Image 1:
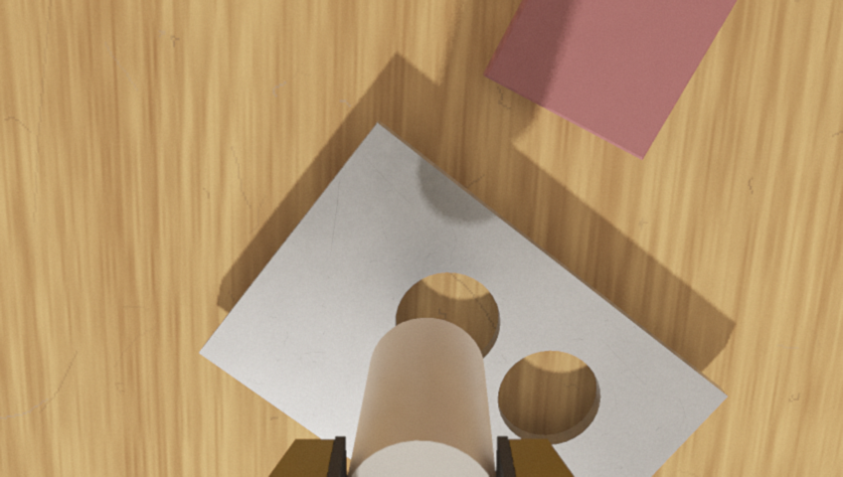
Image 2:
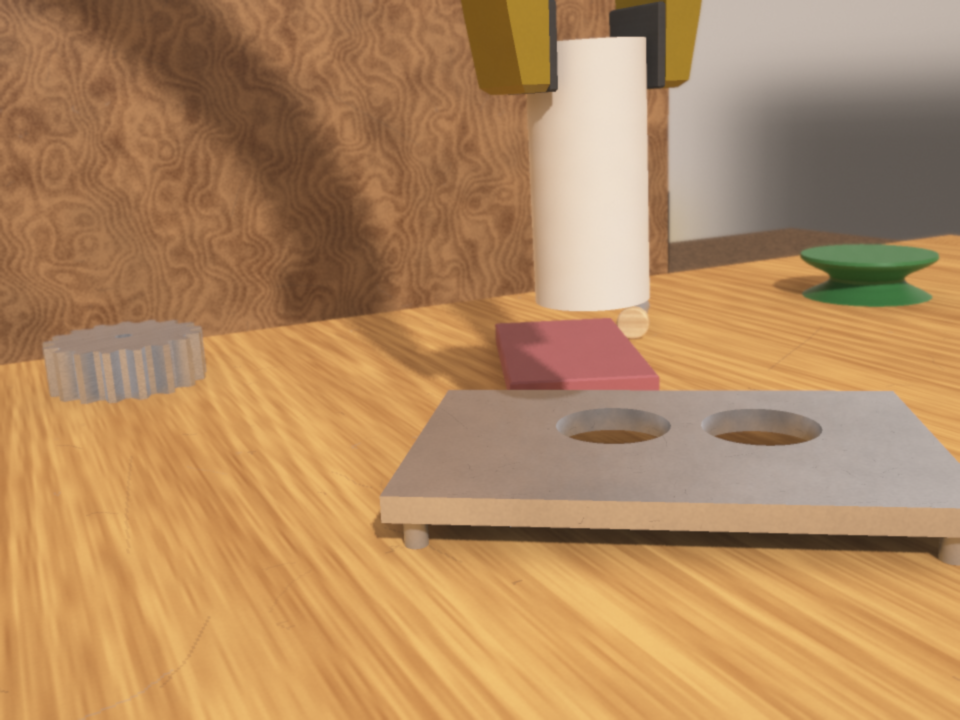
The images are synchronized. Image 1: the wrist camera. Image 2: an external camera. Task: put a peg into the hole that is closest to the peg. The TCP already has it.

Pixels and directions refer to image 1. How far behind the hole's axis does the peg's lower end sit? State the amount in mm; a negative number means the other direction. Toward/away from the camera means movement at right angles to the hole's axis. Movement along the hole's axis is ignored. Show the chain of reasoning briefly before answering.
Image 1: leading end at (426, 372), hole at (447, 322)
Image 2: leading end at (592, 298), hole at (612, 425)
Let g be the gap along the axis, d the offset away from image 1's camera, and s the offset to the right in image 1
s ≈ -5.4 mm
In image 1 it looks 10.3 mm out along the axis: 0.35 g + 0.94 d + 0.03 s = 10.3
In image 2 it looks 28.1 mm out along the axis: 0.95 g - 0.24 d + 0.2 s = 28.1
Solving: g = 30.6 mm, d = -0.3 mm
Answer: -0.3
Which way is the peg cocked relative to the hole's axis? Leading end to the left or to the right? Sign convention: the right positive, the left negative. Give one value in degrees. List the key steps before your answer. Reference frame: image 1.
Leading end at (426, 372)
30 mm back along its center line: (423, 438)
If it were straight, that would be at (427, 437)
The difference has a component of 3.9 px to the left
At about 5.39 px/mm, that's 3.9 / 5.39 = 0.7 mm
Its rear end leans asin(0.7 / 30) = 1° that way, so its leading end points to the right
Answer: 1
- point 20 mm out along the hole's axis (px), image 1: (450, 353)
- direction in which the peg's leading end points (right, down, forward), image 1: [0.02, -0.27, 0.96]
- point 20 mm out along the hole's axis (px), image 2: (612, 341)
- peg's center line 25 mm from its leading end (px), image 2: (588, 185)
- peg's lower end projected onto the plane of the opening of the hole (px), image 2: (593, 429)
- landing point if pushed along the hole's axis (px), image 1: (426, 322)
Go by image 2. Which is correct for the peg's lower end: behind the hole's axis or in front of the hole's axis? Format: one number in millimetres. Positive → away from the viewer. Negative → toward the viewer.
-3.1
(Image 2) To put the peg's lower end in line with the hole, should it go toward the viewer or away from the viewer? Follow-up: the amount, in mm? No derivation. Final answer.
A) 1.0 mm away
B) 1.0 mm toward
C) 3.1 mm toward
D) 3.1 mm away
D
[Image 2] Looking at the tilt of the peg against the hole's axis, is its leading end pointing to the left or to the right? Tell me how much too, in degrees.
1° right
